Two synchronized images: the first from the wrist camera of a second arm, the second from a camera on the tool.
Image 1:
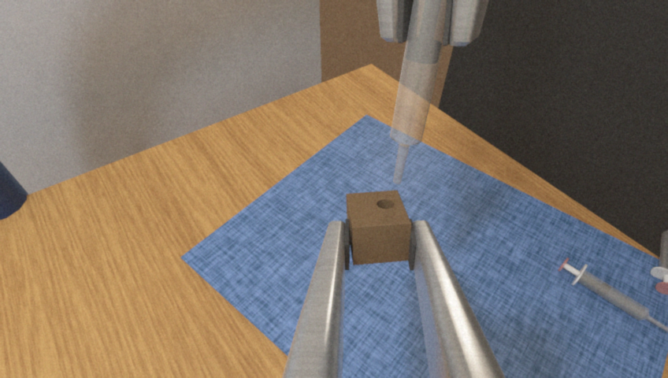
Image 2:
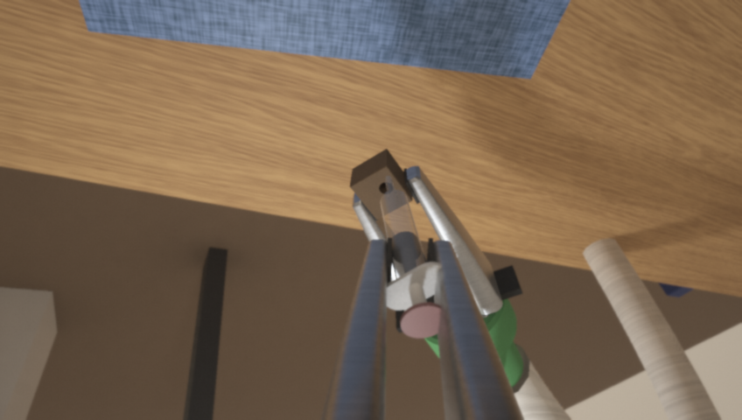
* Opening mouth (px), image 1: [385, 204]
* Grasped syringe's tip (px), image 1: [397, 181]
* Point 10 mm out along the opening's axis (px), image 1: [386, 182]
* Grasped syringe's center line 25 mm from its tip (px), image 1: [408, 126]
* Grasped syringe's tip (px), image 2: [388, 178]
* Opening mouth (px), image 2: [386, 188]
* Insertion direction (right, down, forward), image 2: [0.02, -0.58, 0.81]
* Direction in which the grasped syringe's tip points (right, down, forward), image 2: [-0.11, -0.57, 0.82]
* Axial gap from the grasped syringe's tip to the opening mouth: 6.0 mm
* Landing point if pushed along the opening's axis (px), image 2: [388, 172]
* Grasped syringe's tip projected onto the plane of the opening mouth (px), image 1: [396, 194]
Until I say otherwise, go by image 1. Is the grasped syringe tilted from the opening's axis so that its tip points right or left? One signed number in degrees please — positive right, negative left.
-7
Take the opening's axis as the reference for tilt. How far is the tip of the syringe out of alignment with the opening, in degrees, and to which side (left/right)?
7 degrees, left
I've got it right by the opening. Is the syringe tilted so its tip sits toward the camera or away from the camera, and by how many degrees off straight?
Tip away from the camera, 2°
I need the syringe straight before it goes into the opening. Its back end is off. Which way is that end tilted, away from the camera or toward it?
Toward the camera.
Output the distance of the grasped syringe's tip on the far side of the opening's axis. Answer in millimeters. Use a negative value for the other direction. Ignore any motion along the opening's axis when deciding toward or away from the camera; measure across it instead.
8.2
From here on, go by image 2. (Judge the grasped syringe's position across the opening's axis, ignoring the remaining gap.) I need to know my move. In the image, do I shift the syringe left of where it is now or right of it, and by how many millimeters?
Left of it, 1.0 mm
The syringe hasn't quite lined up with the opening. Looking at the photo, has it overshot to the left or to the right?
It has overshot to the right.
